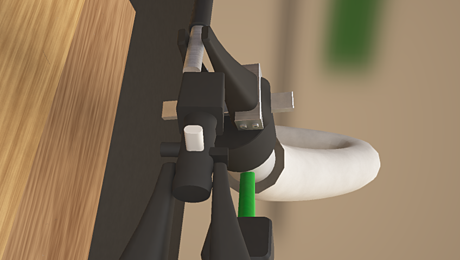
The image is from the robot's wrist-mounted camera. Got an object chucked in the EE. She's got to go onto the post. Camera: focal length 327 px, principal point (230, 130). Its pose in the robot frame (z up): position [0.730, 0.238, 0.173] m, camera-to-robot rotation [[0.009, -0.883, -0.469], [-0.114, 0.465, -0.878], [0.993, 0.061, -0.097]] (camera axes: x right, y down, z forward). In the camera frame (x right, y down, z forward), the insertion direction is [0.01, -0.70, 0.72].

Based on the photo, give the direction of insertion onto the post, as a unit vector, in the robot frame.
[0.28, -0.96, -0.10]
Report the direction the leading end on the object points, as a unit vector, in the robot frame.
[0.28, -0.96, -0.09]
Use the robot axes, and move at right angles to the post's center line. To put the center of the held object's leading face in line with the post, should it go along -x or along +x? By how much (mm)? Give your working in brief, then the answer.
Move right ≈ -6.5 mm, along [-0.17, -0.15, 0.97]
Move to the far side ≈ 2.5 mm, along [-0.94, -0.25, -0.21]
x: -6.5 × -0.17 + 2.5 × -0.94 = -1.2 mm
=> -x, 1.2 mm
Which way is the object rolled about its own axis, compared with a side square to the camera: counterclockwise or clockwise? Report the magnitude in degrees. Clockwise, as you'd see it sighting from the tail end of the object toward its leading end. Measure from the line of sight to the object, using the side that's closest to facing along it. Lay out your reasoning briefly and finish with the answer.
Across its leading end, its midline runs from (184, 85) to (224, 86)
Square to the camera, that would run from (184, 83) to (224, 88)
So it's rolled about 9° counterclockwise
=> counterclockwise, 9°
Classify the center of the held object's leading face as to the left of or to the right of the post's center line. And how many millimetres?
right, 6.5 mm
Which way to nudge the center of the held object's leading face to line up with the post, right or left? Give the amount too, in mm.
left, 6.5 mm
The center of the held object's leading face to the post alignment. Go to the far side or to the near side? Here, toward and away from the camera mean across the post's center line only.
far side
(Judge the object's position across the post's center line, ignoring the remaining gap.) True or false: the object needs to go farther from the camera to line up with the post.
True
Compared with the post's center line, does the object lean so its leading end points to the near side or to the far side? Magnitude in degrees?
0°
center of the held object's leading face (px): (204, 86)
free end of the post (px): (191, 71)
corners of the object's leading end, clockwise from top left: (183, 71), (224, 71), (224, 99), (186, 99)
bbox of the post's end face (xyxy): [182, 66, 200, 77]
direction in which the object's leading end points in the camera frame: [0.02, -0.70, 0.72]
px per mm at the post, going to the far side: 1.8
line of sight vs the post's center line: 35°
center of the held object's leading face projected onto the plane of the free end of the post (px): (206, 69)
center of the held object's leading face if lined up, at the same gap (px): (188, 88)
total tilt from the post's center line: 0°
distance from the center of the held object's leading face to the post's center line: 7.0 mm
